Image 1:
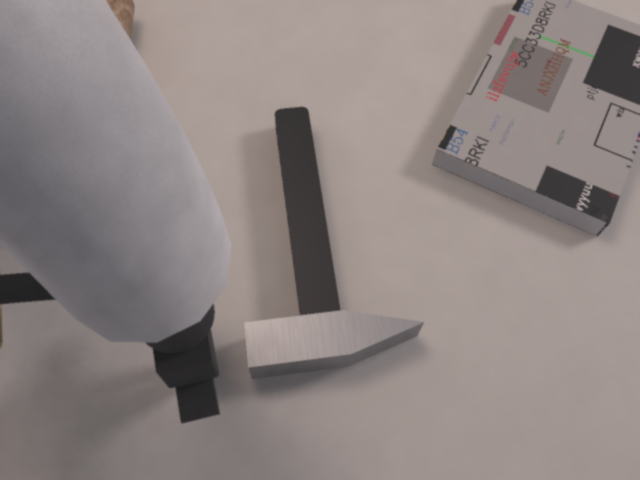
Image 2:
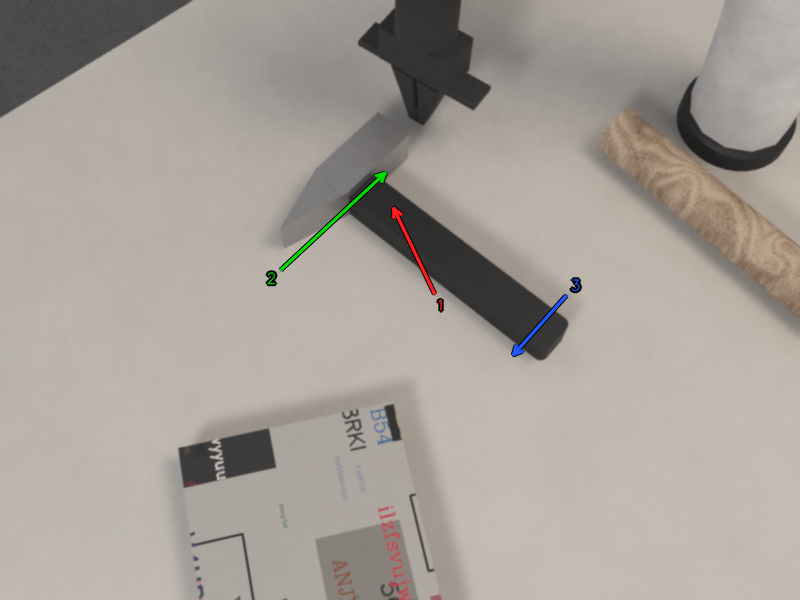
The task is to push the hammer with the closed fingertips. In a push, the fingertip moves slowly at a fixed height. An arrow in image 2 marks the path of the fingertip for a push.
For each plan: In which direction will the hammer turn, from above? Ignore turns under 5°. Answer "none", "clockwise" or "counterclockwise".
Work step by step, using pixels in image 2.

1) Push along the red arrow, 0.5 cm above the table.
Center of mass: (359, 183)
Path: (434, 293) to (393, 208)
Looking along the push, its line passes 1.8 cm right of the center of mass.
Pushing on the right turns it counterclockwise.
Answer: counterclockwise
